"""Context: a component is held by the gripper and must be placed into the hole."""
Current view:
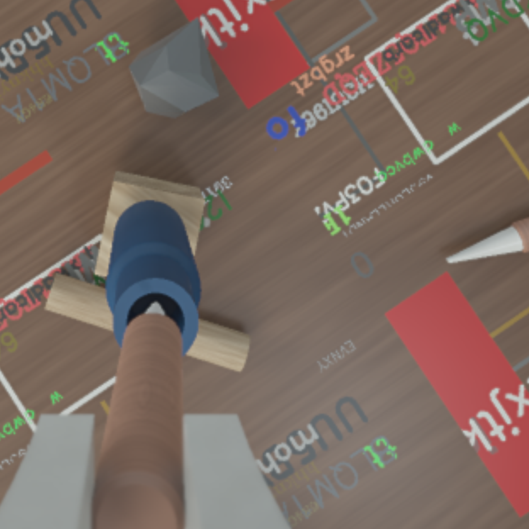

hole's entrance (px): (155, 322)
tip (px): (155, 306)
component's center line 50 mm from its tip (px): (149, 381)
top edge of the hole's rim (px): (155, 292)
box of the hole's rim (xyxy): [126, 292, 184, 351]
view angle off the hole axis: 14 degrees
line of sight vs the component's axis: 14 degrees
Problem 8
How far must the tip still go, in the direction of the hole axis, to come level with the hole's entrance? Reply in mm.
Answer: Hard to tell when looking along the axis: probably 0 to 14 mm. A side view would help.
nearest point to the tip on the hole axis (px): (156, 328)
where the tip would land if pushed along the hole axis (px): (155, 301)
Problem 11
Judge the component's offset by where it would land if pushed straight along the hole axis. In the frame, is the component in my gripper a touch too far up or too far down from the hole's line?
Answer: up
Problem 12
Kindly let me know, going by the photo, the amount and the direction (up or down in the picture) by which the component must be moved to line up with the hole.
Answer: Down, 5 mm
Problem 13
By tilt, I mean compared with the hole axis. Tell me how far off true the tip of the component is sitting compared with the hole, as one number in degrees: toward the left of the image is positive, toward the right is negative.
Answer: -2°
